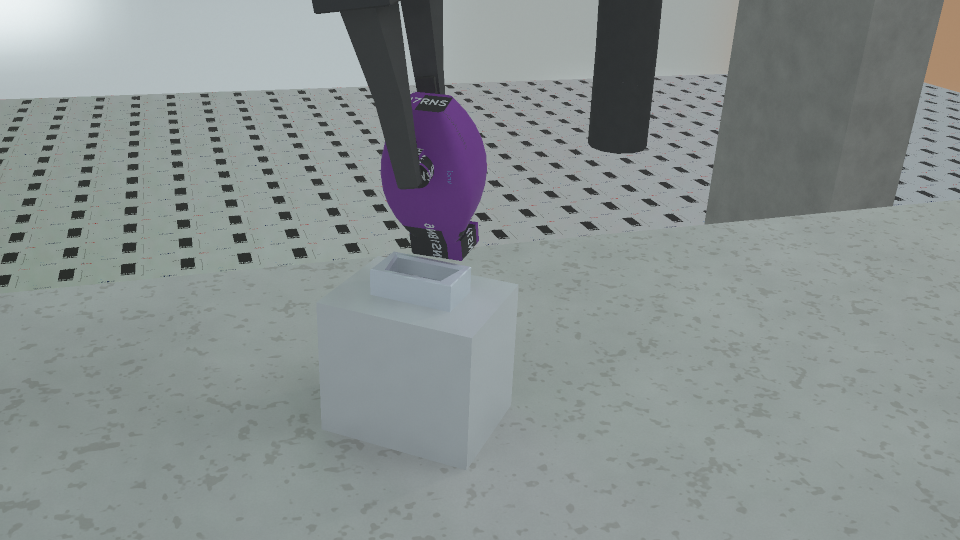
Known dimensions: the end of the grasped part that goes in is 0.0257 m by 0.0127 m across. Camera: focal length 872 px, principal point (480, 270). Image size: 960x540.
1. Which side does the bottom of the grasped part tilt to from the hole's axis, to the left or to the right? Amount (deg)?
Right, 6°
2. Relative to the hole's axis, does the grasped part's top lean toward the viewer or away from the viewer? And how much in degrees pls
Toward, 15°
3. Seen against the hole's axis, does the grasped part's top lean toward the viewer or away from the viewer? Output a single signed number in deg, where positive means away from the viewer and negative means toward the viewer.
-15
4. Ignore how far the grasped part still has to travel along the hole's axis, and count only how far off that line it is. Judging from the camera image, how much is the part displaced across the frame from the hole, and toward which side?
8 mm toward the right
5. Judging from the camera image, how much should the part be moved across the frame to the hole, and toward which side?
8 mm toward the left
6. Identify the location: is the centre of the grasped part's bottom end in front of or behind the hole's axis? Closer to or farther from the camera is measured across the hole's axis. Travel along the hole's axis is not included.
Behind
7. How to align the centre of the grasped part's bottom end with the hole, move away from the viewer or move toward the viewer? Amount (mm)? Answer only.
Toward, 12 mm
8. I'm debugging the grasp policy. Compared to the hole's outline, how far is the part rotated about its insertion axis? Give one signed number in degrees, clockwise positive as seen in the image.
-4°
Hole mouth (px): (421, 267)
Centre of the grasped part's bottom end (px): (442, 248)
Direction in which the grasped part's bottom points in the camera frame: [0.06, 0.77, 0.63]
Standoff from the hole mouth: 3 mm
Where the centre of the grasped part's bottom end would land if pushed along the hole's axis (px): (442, 255)
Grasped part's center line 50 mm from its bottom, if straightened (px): (445, 121)
